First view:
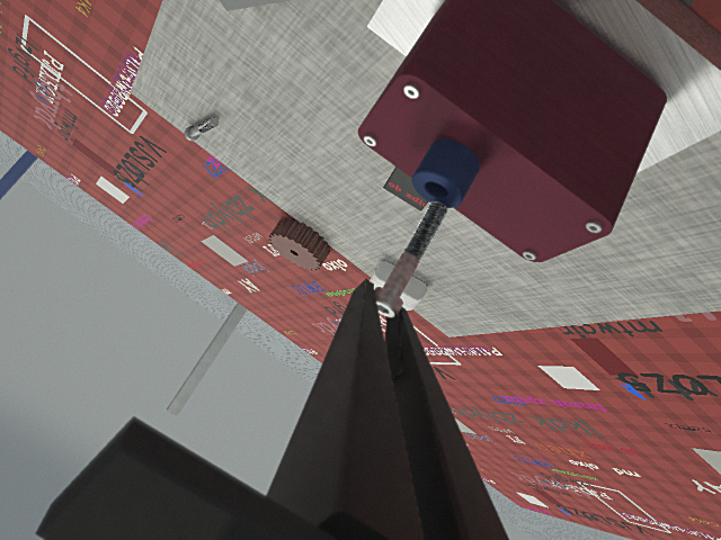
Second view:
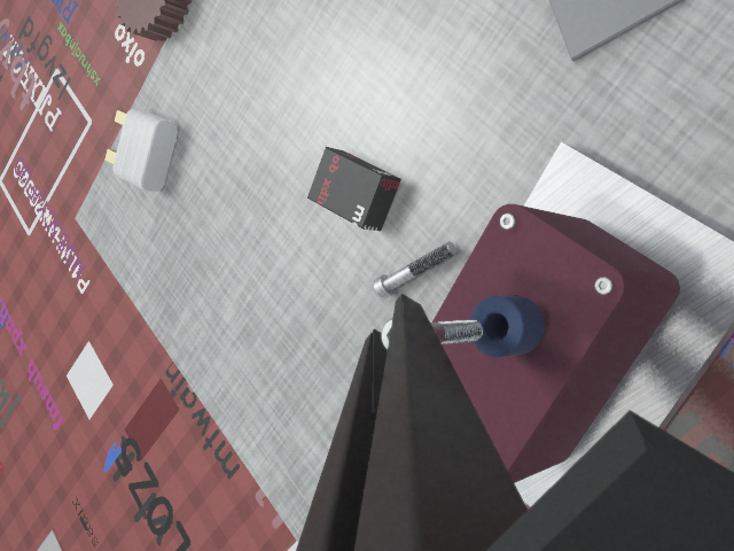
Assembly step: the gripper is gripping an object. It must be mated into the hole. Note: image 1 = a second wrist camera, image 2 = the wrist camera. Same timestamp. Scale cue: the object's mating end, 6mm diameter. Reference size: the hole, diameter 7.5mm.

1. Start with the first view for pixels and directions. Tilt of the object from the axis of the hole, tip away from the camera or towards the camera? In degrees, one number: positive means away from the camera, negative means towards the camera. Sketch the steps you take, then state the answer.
Tip at (439, 206)
30 mm back along its center line: (395, 284)
If it were straight, that would be at (395, 284)
The difference has a component of 0.0 px away from the camera
At about 1.29 px/mm, that's 0.0 / 1.29 = 0.0 mm
Its tail end leans asin(0.0 / 30) = 0° that way
So: 0
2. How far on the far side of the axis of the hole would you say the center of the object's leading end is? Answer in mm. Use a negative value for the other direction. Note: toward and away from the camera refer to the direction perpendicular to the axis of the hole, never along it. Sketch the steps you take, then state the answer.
The first view: tip at (439, 206), hole at (436, 190)
The second view: tip at (474, 330), hole at (495, 326)
Let g be the gap along the axis, d the offset away from the first view's camera, and s the offset to the right in the first view
s ≈ 3.3 mm
In the first view it looks 3.8 mm out along the axis: 0.86 g + 0.52 d = 3.8
In the second view it looks 6.0 mm out along the axis: 0.46 g + 0.8 d + 0.39 s = 6.0
Solving: g = 1.3 mm, d = 5.1 mm
So: 5.1
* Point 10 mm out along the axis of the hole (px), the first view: (421, 215)
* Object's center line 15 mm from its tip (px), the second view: (446, 332)
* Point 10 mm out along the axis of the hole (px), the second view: (478, 327)
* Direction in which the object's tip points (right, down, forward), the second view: [0.59, 0.02, 0.81]
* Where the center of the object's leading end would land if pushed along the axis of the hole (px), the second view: (476, 330)
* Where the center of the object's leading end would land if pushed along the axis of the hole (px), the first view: (441, 203)
